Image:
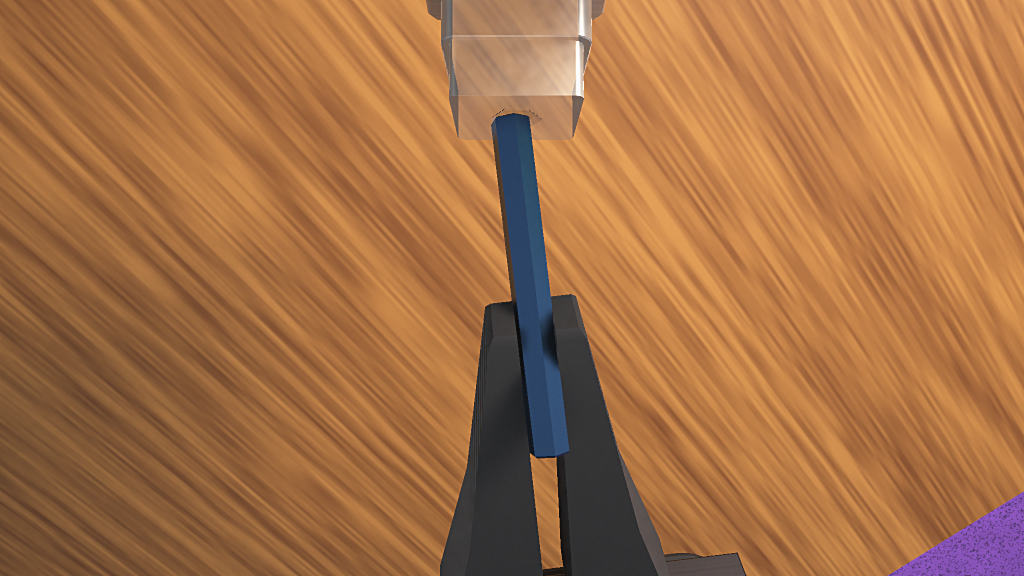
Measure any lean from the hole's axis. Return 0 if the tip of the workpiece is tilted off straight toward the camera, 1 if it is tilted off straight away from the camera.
0

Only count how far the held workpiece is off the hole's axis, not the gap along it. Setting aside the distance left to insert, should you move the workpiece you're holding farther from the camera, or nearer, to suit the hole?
Farther

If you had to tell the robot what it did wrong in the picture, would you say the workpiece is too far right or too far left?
I'd say it's too far left.

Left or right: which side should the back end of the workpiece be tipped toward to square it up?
Left
